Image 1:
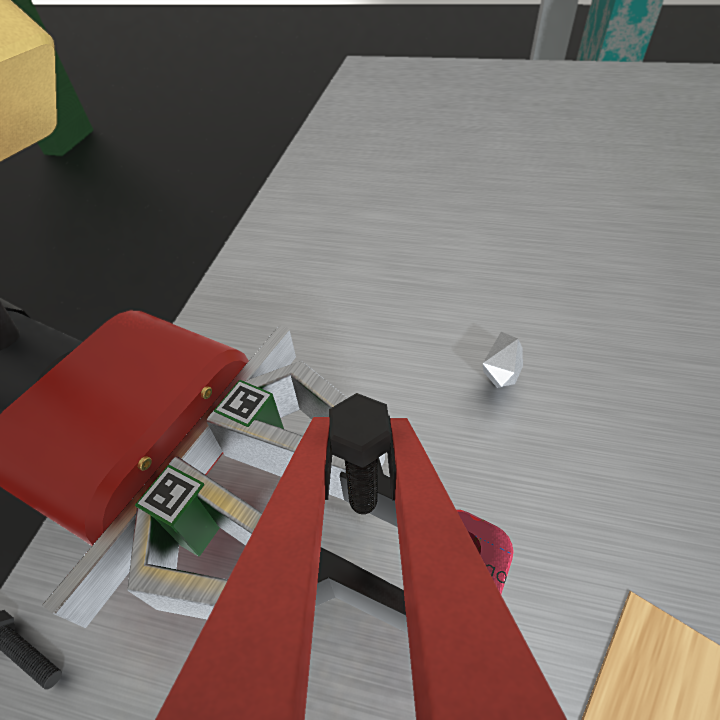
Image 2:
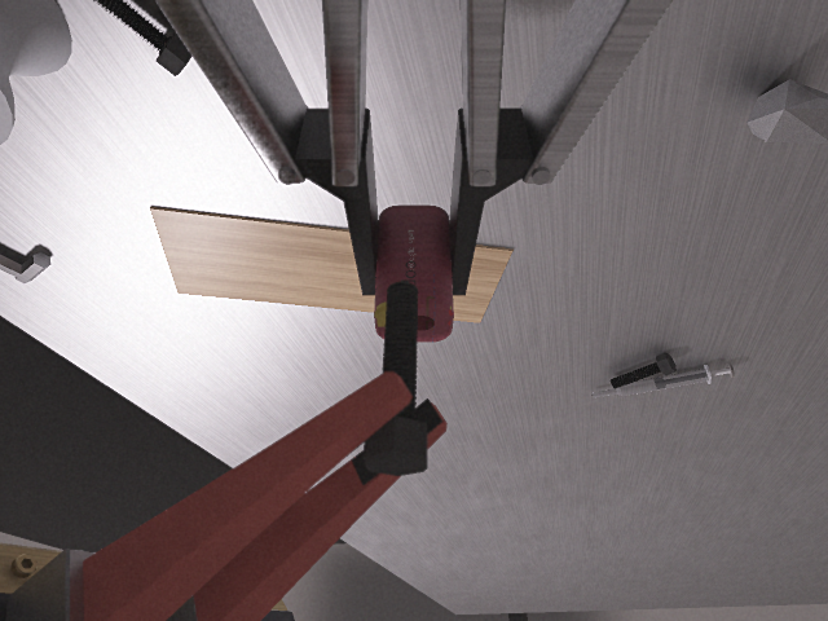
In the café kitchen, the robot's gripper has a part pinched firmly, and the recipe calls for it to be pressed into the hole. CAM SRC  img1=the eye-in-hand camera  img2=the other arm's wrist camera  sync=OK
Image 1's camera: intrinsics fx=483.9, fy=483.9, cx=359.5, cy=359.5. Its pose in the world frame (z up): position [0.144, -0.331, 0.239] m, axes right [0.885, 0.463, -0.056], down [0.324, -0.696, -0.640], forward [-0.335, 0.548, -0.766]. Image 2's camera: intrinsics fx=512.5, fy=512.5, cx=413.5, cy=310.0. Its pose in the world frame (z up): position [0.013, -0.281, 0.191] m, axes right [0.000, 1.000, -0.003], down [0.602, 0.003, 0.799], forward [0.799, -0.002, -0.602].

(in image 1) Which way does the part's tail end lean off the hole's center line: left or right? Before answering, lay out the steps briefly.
Tip at (363, 501)
30 mm back along its center line: (360, 451)
If it were straight, that would be at (365, 450)
The difference has a component of 4.4 px left
At about 4.3 px/mm, that's 4.4 / 4.3 = 1.0 mm
Its tail end leans asin(1.0 / 30) = 2° that way, so its tip points right
Answer: left
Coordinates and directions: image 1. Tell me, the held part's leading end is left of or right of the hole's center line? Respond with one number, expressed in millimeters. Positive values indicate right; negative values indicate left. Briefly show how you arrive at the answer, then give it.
Tip at (363, 501), hole at (465, 546)
Gap along the axis ≈ 8.6 mm
Pushed straight in, it lands at (362, 512)
Its miss has a component of 108.0 px left
Scale that way ≈ 3.55 px/mm
Offset = 108.0 / 3.55 = 30.4 mm
Answer: -30.4
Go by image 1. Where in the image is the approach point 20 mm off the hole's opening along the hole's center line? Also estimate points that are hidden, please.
(479, 521)
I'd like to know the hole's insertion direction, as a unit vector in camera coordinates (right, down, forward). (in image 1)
[-0.01, 0.62, 0.79]
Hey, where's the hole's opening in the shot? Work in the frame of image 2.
(420, 323)
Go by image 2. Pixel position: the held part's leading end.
(402, 290)
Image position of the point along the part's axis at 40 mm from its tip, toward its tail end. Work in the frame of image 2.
(396, 446)
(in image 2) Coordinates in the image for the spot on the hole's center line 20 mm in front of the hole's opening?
(420, 383)
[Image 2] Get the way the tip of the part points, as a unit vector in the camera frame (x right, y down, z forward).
[0.02, -0.82, 0.57]
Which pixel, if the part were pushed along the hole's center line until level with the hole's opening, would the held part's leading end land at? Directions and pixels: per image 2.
(403, 263)
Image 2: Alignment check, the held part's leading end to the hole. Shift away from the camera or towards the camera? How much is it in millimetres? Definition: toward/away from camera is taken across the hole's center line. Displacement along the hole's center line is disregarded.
away, 30.0 mm
